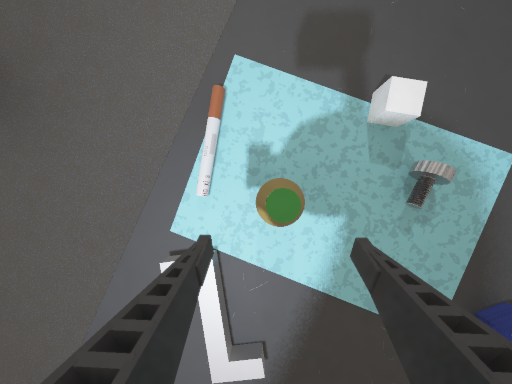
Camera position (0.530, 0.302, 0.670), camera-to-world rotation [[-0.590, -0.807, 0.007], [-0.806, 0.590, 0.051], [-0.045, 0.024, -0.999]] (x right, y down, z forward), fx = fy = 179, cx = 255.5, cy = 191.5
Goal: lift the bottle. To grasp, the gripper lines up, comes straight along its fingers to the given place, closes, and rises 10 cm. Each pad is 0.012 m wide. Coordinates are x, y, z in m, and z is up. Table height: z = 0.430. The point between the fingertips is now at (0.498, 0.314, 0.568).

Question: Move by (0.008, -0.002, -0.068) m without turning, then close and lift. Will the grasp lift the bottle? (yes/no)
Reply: no

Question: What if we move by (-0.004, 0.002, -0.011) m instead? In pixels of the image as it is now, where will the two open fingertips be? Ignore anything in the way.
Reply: (219, 245) and (344, 248)

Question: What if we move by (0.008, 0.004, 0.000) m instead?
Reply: (199, 236) and (337, 239)

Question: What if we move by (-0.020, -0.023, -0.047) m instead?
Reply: (265, 229) and (362, 231)

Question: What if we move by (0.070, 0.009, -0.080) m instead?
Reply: (188, 169) and (264, 169)

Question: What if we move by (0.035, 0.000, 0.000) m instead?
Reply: (177, 195) and (315, 197)

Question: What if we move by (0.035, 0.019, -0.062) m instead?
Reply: (193, 204) and (278, 205)

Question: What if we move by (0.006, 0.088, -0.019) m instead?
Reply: (117, 300) and (227, 304)

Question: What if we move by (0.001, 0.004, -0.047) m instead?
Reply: (224, 228) and (319, 230)
